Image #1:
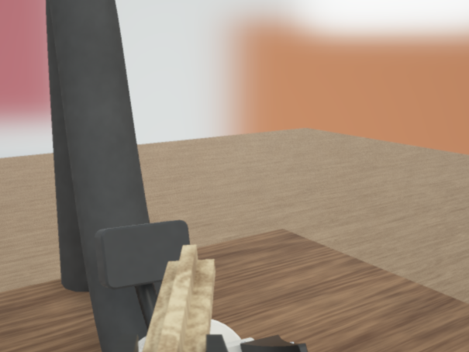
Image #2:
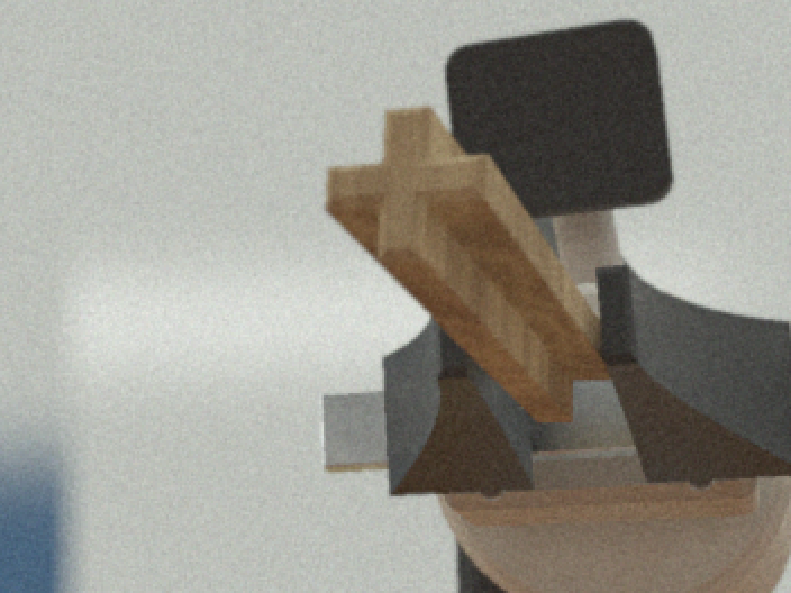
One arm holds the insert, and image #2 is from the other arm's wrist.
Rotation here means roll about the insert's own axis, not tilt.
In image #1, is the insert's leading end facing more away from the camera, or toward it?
away
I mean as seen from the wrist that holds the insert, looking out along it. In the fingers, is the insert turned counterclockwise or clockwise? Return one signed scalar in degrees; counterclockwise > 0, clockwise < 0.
5
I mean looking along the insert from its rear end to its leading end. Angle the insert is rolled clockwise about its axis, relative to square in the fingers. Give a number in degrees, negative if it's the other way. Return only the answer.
-5
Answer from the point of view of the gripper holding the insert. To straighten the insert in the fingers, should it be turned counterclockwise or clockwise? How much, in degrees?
clockwise, 5°
